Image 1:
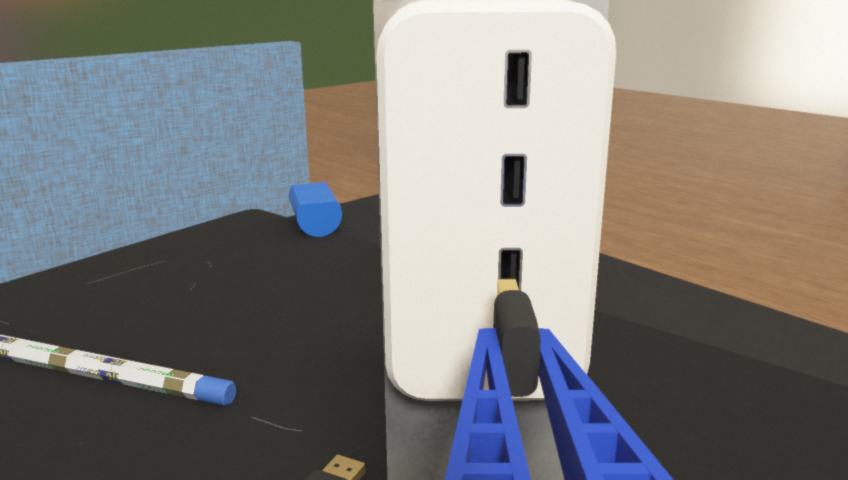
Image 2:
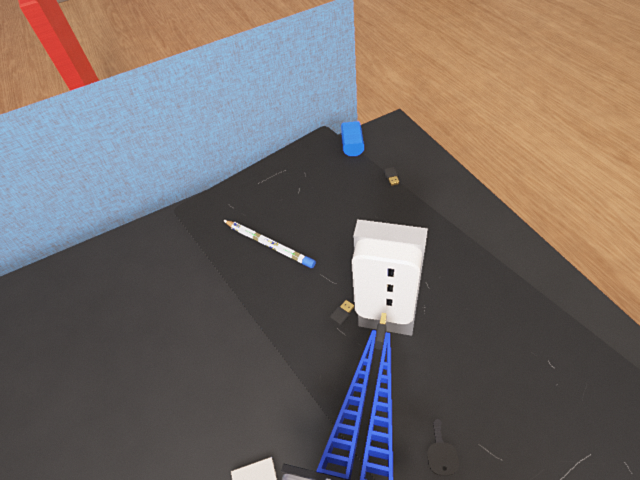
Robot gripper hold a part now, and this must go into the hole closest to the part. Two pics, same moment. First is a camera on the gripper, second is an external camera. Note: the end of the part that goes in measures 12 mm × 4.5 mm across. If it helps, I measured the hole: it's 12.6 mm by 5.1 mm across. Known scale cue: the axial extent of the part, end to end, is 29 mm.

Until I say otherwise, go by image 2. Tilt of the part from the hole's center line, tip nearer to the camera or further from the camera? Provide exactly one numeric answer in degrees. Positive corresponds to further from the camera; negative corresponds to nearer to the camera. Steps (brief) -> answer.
If it were straight, the part would be seen about 62° from end-on
It's seen about 62° from end-on
Its back end leans 62 - 62 = 0°
Answer: 0
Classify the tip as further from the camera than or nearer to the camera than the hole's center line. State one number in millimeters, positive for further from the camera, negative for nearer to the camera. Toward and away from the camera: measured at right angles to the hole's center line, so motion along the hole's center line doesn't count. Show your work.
Image 2: tip at [384, 315], hole at [389, 302]
Image 1: tip at [505, 301], hole at [510, 272]
Let g be the gap along the axis, d the offset away from image 2's camera, and s the offset to the right in image 2
s ≈ -2.5 mm
In image 2 it looks 13.1 mm out along the axis: 0.87 g + 0.49 d = 13.1
In image 1 it looks 6.6 mm out along the axis: 0.41 g + 0.86 d + 0.31 s = 6.6
Solving: g = 14.0 mm, d = 1.9 mm
Answer: 1.9
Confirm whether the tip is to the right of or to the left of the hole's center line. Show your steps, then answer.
Tip at [384, 315], hole at [389, 302]
Gap along the axis ≈ 13.9 mm
Pushed straight in, it lands at [386, 302]
Its miss has a component of 2.7 px to the left
Scale that way ≈ 1.09 px/mm
Offset = 2.7 / 1.09 = 2.5 mm
Answer: Left
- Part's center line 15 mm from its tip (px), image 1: [512, 330]
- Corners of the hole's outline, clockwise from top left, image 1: [501, 249], [520, 249], [518, 293], [499, 293]
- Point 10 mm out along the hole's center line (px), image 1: [514, 287]
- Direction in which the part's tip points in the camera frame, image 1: [0.00, -0.35, 0.94]
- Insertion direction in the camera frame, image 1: [0.00, -0.35, 0.94]
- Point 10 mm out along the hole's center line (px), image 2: [387, 311]
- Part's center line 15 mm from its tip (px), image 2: [381, 330]
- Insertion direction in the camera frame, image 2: [0.23, -0.78, 0.58]
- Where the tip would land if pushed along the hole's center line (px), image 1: [499, 278]
